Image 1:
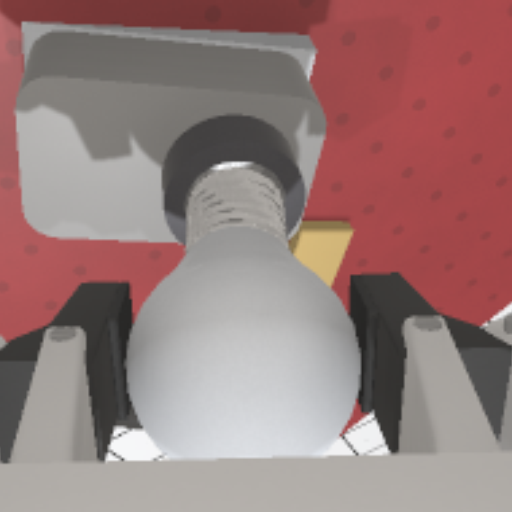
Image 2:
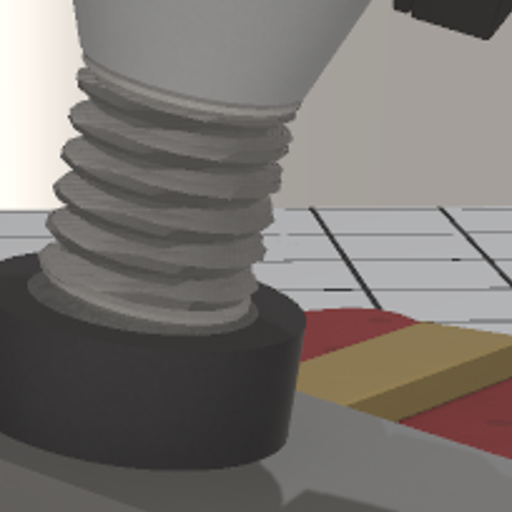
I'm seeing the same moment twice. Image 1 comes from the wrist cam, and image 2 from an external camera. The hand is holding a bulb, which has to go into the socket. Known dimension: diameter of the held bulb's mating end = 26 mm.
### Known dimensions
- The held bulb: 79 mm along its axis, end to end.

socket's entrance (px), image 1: x=235, y=204
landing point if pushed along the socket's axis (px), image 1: x=234, y=203
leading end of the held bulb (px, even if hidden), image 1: x=235, y=205
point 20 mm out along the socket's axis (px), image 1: x=245, y=251
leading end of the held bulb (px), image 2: x=144, y=288
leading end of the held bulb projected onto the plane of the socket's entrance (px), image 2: x=142, y=299
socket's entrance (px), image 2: x=143, y=298
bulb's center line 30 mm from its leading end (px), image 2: x=201, y=30
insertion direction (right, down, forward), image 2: [-0.11, 0.87, 0.48]
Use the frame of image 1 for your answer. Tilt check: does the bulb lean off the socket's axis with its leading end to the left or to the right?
right
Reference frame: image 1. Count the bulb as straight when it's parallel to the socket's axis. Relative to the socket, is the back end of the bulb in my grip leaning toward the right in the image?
No
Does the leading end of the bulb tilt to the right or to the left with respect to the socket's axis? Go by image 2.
left
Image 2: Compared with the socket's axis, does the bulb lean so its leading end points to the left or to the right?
left
